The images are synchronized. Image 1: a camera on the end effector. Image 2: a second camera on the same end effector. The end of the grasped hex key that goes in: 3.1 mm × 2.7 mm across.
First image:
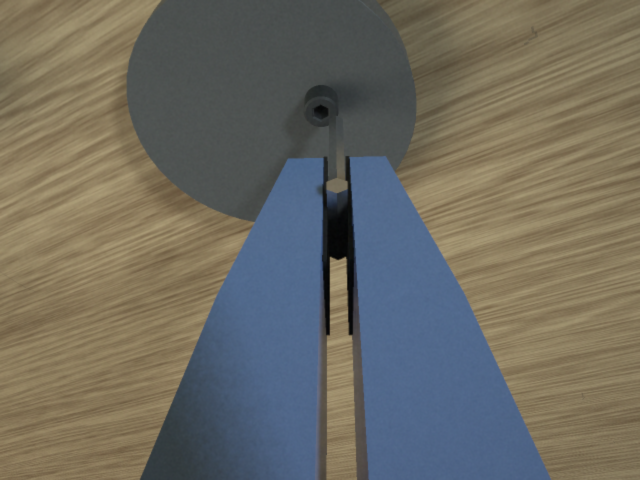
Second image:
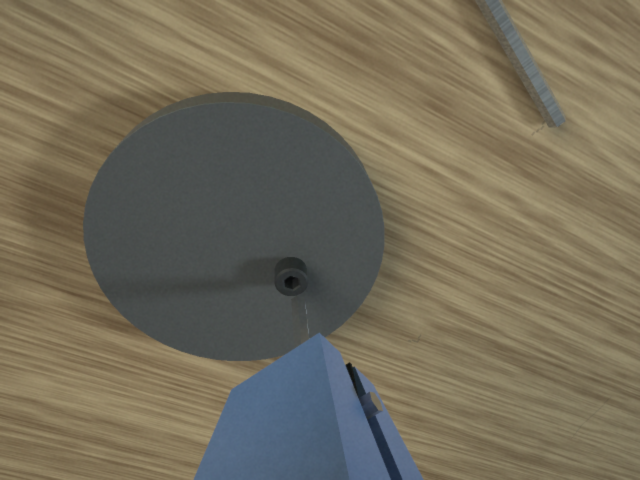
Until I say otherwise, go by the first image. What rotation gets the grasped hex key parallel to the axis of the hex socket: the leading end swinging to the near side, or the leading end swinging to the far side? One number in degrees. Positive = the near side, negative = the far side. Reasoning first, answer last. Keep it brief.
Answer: Leading end at (335, 122)
30 mm back along its center line: (337, 231)
If it were straight, that would be at (337, 231)
The difference has a component of 0.0 px to the far side
At about 4.62 px/mm, that's 0.0 / 4.62 = 0.0 mm
Its back end leans asin(0.0 / 30) = 0° that way
Answer: 0
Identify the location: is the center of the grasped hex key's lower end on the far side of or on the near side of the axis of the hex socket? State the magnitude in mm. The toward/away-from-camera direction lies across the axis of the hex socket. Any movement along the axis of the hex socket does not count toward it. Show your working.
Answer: The first image: leading end at (335, 122), hex socket at (321, 113)
The second image: leading end at (298, 300), hex socket at (291, 283)
Let g be the gap along the axis, d the offset away from the first image's camera, and s the offset to the right in the first image
s ≈ 3.0 mm
In the first image it looks 1.6 mm out along the axis: 0.52 g + 0.85 d - 0.02 s = 1.6
In the second image it looks 1.1 mm across the axis (right is positive): -0.83 d + 0.56 s = 1.1
Solving: g = 2.1 mm, d = 0.7 mm
Answer: Far side, 0.7 mm
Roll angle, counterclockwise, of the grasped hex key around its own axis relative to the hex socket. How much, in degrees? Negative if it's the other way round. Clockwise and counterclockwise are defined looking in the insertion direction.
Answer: 0
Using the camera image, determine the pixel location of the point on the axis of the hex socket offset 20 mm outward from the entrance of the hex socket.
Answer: (319, 177)
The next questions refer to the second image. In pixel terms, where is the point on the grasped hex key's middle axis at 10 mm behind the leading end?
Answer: (301, 333)
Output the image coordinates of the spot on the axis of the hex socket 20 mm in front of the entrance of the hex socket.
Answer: (296, 351)
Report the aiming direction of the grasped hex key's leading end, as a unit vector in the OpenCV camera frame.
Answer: [-0.08, -0.49, 0.87]
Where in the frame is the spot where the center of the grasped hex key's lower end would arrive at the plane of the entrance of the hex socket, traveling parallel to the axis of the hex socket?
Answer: (297, 294)
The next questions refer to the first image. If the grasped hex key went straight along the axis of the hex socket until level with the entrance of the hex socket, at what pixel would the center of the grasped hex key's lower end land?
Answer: (335, 115)
